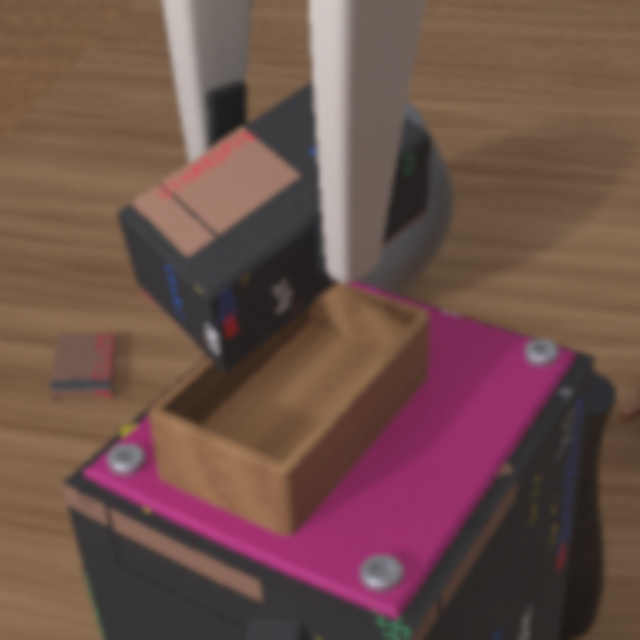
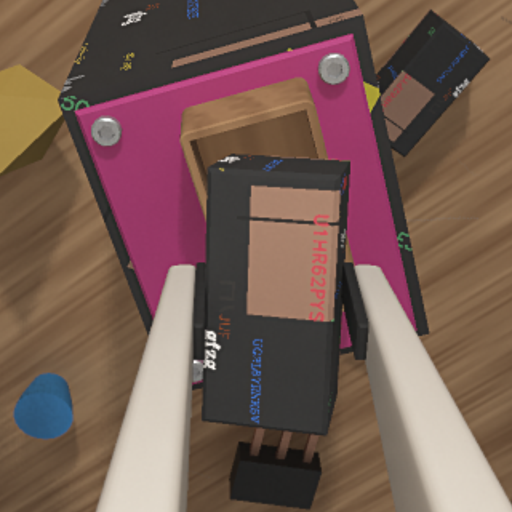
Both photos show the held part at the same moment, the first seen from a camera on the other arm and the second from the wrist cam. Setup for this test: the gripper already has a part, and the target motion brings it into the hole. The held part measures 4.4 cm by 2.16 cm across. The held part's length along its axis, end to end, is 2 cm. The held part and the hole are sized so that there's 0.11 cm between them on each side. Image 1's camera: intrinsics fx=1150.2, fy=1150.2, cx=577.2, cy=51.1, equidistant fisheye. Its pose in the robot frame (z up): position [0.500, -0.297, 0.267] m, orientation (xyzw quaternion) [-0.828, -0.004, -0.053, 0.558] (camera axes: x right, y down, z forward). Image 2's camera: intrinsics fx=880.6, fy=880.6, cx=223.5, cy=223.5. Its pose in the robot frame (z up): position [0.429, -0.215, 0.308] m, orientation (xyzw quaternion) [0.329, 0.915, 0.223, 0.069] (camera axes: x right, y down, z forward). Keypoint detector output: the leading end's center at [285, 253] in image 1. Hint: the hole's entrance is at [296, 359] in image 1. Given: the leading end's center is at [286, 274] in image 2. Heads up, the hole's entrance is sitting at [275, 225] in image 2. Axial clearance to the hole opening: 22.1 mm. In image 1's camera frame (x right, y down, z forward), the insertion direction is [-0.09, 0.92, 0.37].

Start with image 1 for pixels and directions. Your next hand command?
Tilt the part's back end 3° right and 21° away from the camera, pivoting on its leading end. Turn it 16° counterclockwise, as seen from its back end. Shift the part 1.1 mm right. Then guide it straight in.
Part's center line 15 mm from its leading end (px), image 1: [278, 193]
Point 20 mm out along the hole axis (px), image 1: [292, 262]
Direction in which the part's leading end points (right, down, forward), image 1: [-0.12, 0.73, 0.67]
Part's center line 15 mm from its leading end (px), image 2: [272, 296]
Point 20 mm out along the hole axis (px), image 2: [283, 274]
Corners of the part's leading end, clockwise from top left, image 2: [237, 158], [346, 164], [333, 387], [230, 376]
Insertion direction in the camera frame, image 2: [-0.02, -0.45, 0.89]
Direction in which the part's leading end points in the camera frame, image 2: [0.22, -0.19, 0.96]
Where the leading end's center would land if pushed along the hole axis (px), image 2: [277, 220]
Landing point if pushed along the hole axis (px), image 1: [290, 362]
